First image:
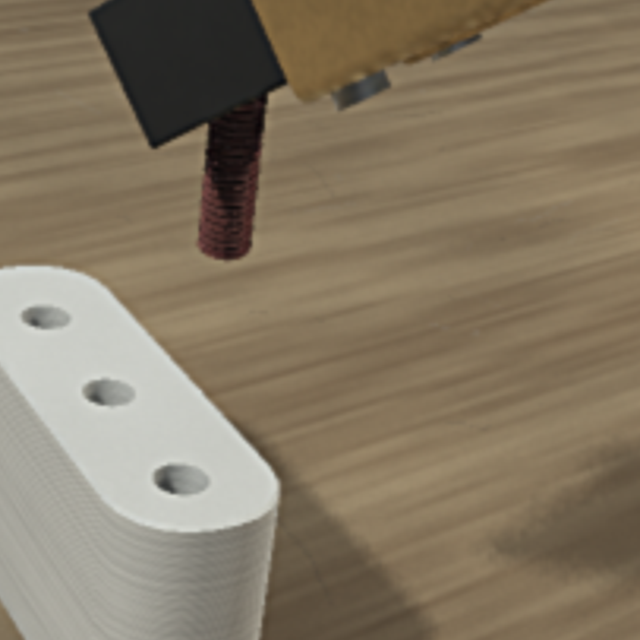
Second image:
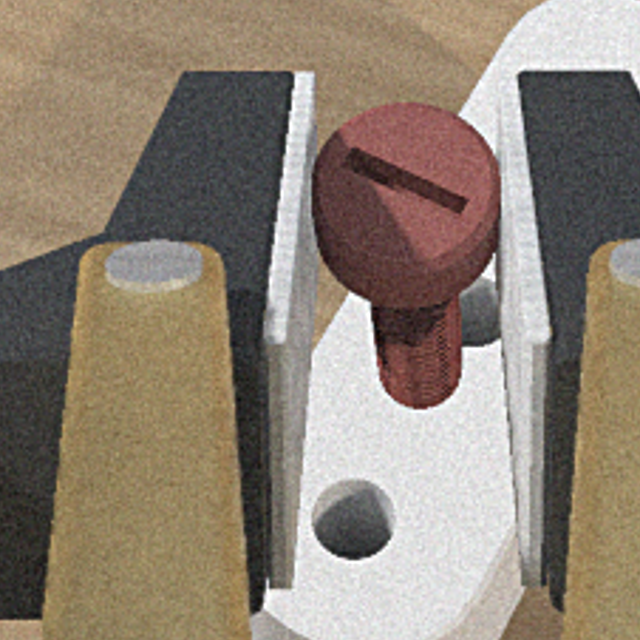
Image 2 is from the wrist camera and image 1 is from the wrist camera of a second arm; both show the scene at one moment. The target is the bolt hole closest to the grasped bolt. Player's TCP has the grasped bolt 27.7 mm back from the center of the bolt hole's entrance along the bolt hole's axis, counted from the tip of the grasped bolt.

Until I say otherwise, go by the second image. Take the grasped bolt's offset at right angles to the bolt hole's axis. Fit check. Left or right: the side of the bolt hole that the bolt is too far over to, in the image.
Right
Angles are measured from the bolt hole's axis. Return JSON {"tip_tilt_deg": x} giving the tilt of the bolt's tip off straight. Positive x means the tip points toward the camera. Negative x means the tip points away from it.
{"tip_tilt_deg": -3}
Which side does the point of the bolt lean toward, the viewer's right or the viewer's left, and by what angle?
The viewer's right, 5°
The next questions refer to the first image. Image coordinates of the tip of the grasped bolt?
[223, 247]
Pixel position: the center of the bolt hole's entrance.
[181, 479]
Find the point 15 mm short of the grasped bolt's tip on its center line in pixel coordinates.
[237, 117]
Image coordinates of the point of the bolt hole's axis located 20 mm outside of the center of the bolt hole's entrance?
[196, 323]
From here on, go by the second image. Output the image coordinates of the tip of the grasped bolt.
[420, 371]
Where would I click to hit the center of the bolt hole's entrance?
[353, 518]
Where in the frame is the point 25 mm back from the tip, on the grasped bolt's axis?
[407, 212]
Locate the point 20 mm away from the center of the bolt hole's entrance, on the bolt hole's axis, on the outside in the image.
[361, 416]
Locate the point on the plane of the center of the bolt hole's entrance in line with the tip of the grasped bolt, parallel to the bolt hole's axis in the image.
[402, 518]
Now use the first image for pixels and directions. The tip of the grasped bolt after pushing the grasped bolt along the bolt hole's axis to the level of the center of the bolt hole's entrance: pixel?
[200, 466]
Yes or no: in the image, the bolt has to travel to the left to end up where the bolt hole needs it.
Yes
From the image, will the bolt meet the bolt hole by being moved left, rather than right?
Yes
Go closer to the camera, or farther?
Closer.
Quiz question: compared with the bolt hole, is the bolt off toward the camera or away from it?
Away from it
